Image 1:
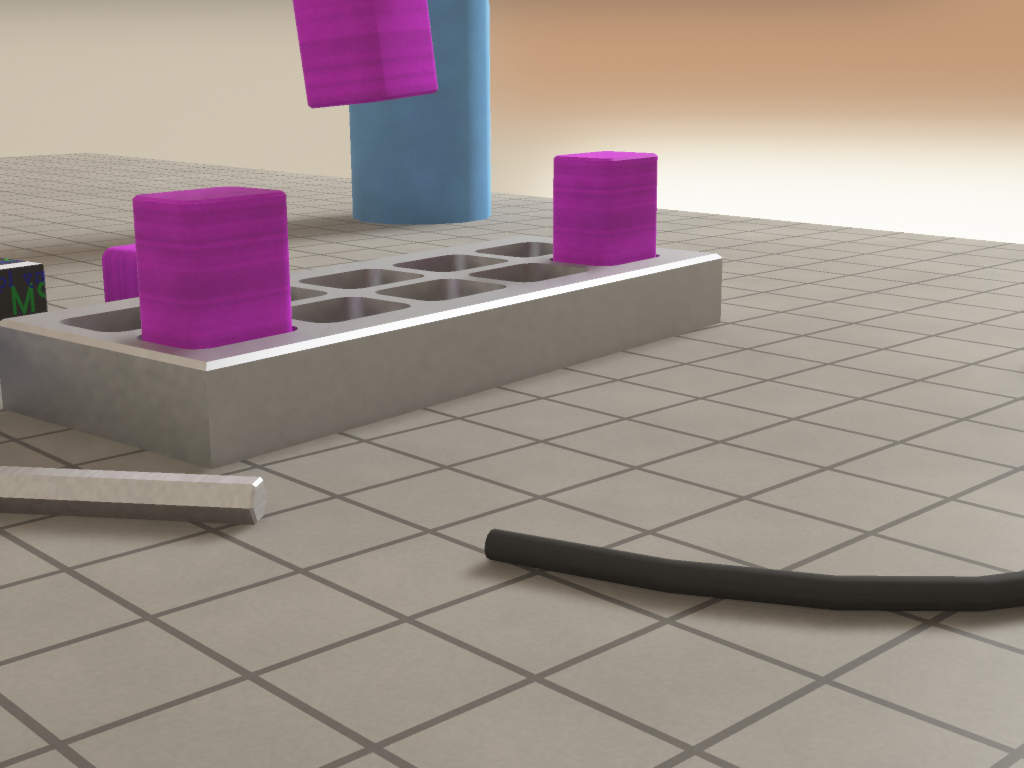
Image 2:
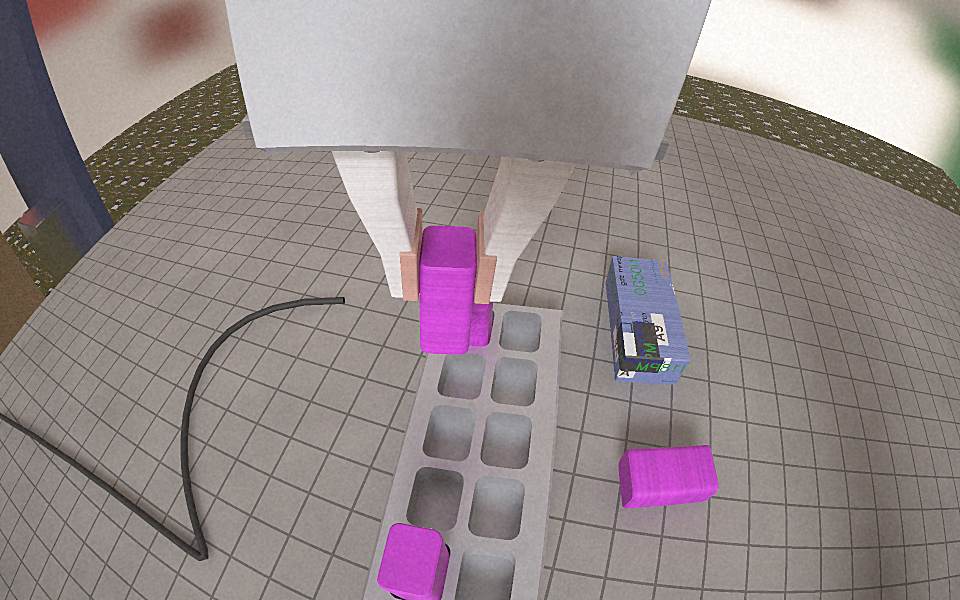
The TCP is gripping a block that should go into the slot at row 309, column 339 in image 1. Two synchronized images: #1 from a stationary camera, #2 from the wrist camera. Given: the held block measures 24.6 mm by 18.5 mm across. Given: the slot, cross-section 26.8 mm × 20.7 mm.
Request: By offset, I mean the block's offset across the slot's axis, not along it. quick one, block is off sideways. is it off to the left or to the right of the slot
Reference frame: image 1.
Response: to the right
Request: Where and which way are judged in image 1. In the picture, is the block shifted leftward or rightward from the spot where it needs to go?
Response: It's shifted rightward.
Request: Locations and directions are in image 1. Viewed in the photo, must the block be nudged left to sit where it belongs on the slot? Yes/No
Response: Yes
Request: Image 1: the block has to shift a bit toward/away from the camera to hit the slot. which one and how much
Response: toward, 3.1 mm
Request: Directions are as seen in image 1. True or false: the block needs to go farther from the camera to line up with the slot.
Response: False
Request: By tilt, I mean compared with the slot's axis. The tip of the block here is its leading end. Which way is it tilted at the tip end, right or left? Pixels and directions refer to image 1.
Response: right
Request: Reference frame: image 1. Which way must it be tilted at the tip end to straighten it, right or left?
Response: left
